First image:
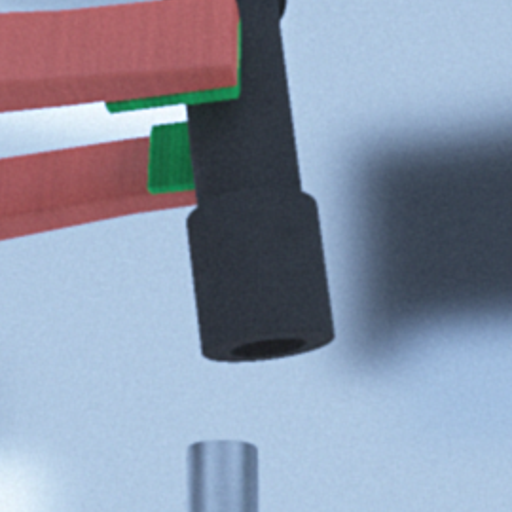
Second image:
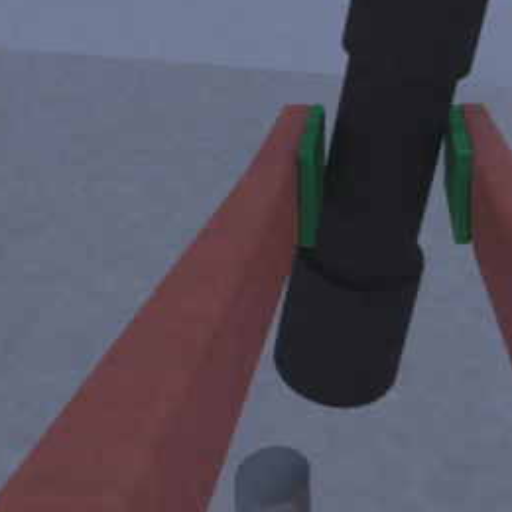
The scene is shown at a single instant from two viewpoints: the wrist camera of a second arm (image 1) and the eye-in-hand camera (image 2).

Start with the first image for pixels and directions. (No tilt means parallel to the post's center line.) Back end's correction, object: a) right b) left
a
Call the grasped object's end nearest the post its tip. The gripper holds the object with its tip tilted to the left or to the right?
The tip is tilted to the right.
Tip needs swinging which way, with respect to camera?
Toward the camera.
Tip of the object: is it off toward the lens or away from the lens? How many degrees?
Away from the lens, 11°
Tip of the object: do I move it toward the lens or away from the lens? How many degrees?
Toward the lens, 11°
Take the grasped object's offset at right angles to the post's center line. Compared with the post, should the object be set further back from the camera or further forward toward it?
Further back
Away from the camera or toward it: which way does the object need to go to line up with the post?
away
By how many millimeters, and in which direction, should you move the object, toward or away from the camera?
12.0 mm away from the camera
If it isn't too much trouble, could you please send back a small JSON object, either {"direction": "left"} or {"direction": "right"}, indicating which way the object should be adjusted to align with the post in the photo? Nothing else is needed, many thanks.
{"direction": "left"}
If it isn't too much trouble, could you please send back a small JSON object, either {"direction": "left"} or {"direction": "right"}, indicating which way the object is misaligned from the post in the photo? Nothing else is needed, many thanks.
{"direction": "right"}
